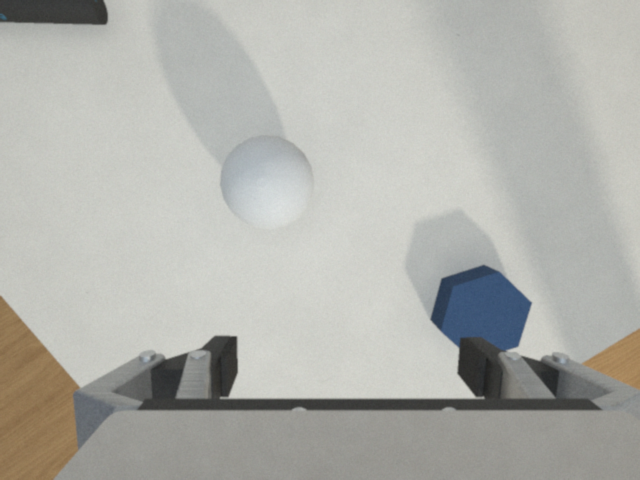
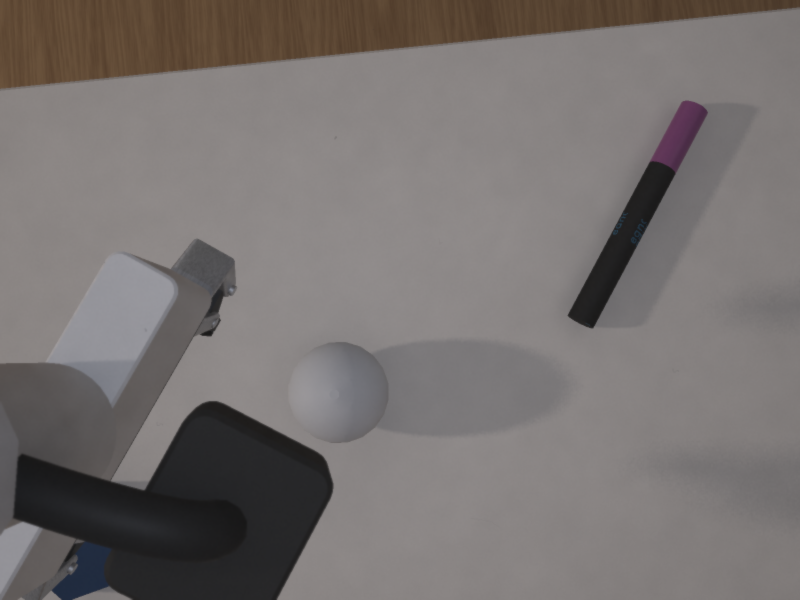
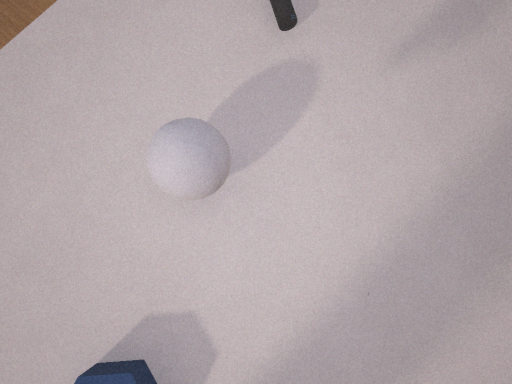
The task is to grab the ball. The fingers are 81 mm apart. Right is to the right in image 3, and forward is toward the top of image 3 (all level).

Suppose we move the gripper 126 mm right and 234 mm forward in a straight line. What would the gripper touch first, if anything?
Nothing
